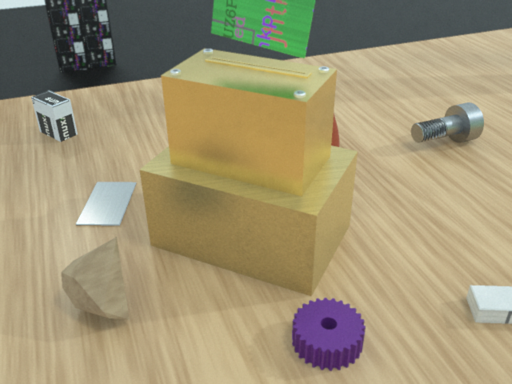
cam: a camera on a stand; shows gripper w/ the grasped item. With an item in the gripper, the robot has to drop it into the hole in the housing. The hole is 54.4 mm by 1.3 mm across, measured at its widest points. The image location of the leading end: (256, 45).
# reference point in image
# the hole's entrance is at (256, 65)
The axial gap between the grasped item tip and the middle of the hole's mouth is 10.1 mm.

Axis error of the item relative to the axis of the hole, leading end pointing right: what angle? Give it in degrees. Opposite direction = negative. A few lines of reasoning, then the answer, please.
Leading end at (256, 45)
20 mm back along its center line: (261, 6)
If it were straight, that would be at (256, 6)
The difference has a component of 5.4 px right
At about 1.99 px/mm, that's 5.4 / 1.99 = 2.7 mm
Its upper end leans asin(2.7 / 20) = 8° that way, so its leading end points left
So: -8
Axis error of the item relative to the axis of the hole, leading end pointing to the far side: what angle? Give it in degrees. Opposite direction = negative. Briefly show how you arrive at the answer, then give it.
If it were straight, the item would be seen about 71° from end-on
It's seen about 73° from end-on
Its upper end leans 73 - 71 = 2° to the far side, so its leading end points to the near side
So: -2
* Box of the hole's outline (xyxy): [213, 57, 303, 73]
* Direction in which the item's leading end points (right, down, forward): [-0.13, 0.84, 0.53]
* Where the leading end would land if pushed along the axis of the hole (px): (256, 63)
